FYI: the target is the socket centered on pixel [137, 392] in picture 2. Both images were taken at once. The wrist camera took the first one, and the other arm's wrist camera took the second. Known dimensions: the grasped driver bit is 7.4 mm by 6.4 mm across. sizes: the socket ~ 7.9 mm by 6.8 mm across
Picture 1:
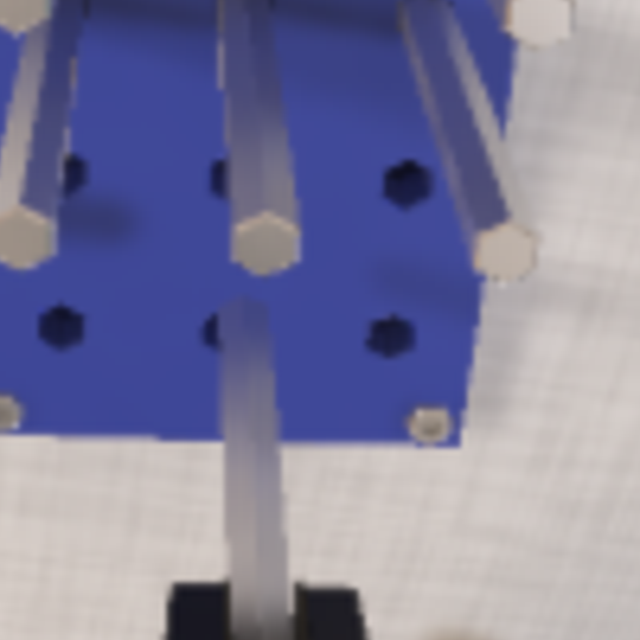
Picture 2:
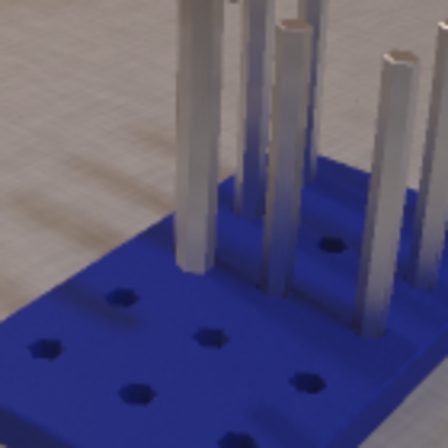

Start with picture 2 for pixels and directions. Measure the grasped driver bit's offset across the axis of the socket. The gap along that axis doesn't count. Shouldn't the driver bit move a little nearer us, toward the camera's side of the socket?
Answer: Yes
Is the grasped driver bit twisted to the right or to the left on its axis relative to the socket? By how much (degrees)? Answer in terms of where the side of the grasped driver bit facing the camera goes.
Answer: Can't tell exactly from this view: somewhere between 9° left and 24° right. I'd look again from closer, or from another side.
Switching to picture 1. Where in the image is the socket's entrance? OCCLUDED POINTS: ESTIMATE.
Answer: (226, 333)
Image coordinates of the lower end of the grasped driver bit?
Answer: (243, 316)
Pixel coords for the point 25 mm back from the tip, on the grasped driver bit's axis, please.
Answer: (250, 432)
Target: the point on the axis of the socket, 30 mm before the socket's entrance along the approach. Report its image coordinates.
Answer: (231, 459)
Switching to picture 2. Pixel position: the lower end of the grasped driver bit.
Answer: (195, 266)
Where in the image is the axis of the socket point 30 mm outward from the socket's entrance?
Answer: (139, 262)
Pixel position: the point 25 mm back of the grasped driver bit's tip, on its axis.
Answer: (199, 150)
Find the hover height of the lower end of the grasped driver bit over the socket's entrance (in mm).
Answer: 22
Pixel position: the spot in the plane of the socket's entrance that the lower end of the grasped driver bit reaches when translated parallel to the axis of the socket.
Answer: (191, 356)
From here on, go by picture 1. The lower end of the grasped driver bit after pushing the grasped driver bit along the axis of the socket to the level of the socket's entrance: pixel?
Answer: (238, 233)
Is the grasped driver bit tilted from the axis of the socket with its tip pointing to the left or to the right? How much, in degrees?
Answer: 0°
